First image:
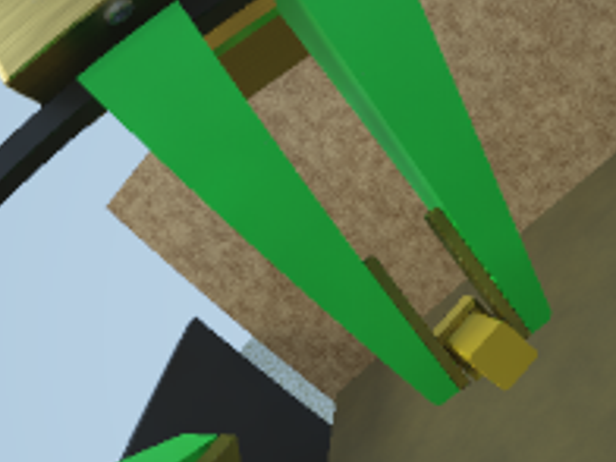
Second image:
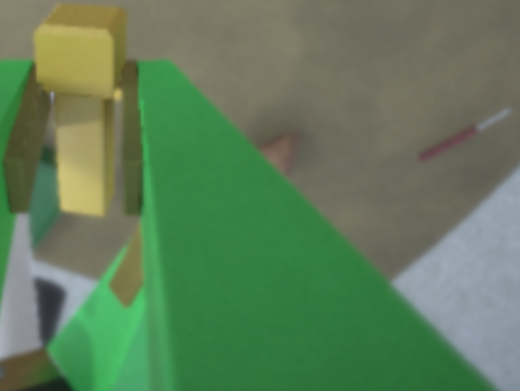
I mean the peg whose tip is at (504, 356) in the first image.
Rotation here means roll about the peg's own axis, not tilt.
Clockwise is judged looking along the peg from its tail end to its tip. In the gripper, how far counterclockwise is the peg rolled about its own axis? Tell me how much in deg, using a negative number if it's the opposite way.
-11
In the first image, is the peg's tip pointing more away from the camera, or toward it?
Toward
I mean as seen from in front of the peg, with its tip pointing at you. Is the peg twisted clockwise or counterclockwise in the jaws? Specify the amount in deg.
Counterclockwise, 11°
